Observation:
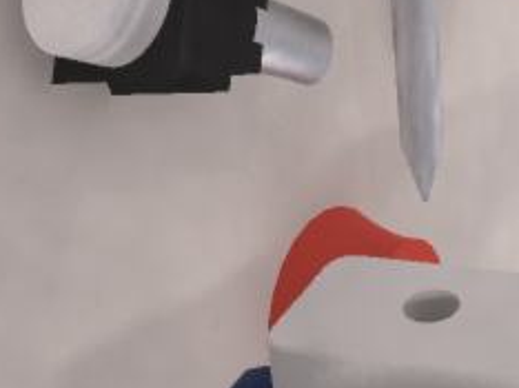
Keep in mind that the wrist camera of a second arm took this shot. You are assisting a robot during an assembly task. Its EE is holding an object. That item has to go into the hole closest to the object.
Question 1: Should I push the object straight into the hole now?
Yes. It's lined up and straight, so guide it straight in.
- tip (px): x=425, y=200
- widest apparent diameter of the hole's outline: 58 px
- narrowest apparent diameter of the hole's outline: 33 px
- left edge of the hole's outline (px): x=402, y=308
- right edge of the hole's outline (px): x=459, y=302
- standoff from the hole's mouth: 17.6 mm
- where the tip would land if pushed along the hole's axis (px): x=431, y=305
